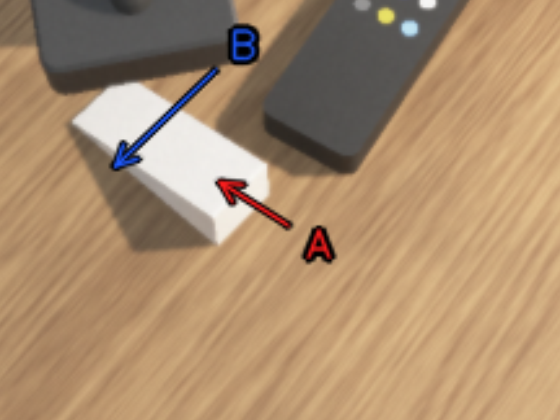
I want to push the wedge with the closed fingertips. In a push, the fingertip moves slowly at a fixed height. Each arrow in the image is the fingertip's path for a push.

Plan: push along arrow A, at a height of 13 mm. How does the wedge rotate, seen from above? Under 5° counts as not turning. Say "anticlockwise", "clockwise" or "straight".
straight
